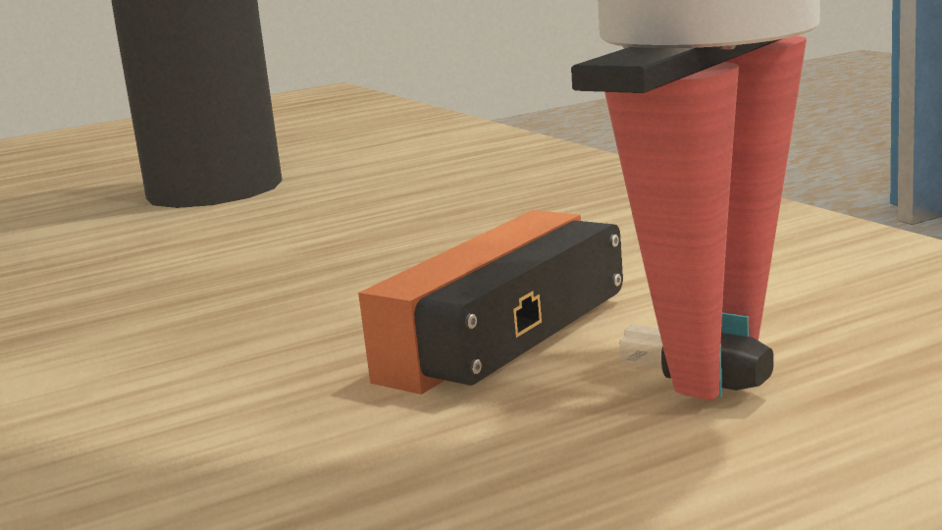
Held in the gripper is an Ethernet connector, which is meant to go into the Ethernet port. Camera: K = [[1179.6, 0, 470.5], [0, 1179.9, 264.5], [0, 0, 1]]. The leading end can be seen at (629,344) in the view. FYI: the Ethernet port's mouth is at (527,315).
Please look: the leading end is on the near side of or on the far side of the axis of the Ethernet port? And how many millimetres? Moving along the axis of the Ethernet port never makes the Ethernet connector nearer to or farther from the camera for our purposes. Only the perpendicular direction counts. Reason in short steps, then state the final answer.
Leading end at (629,344), Ethernet port at (527,315)
Gap along the axis ≈ 35.8 mm
Pushed straight in, it lands at (528,327)
Its miss has a component of 3.0 px to the far side
Scale that way ≈ 1.74 px/mm
Offset = 3.0 / 1.74 = 1.7 mm
Final answer: 1.7 mm to the far side
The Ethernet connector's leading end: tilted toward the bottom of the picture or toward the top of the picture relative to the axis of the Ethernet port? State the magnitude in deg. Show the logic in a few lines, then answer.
Leading end at (629,344)
30 mm back along its center line: (722,360)
If it were straight, that would be at (723,359)
The difference has a component of 0.5 px toward the bottom of the picture
At about 3.56 px/mm, that's 0.5 / 3.56 = 0.1 mm
Its tail end leans asin(0.1 / 30) = 0° that way
Final answer: 0°
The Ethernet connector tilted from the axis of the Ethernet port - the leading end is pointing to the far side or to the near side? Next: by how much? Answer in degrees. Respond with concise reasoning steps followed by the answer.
If it were straight, the Ethernet connector would be seen about 62° from end-on
It's seen about 62° from end-on
Its tail end leans 62 - 62 = 0°
Final answer: 0°
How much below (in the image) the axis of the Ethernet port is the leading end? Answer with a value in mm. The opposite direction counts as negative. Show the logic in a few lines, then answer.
Leading end at (629,344), Ethernet port at (527,315)
Gap along the axis ≈ 35.8 mm
Pushed straight in, it lands at (528,327)
Its miss has a component of 11.8 px toward the bottom of the picture
Scale that way ≈ 3.19 px/mm
Offset = 11.8 / 3.19 = 3.7 mm
Final answer: 3.7
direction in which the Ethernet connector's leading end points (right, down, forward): [-0.80, -0.11, 0.60]
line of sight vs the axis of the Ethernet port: 57°
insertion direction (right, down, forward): [-0.80, -0.10, 0.59]
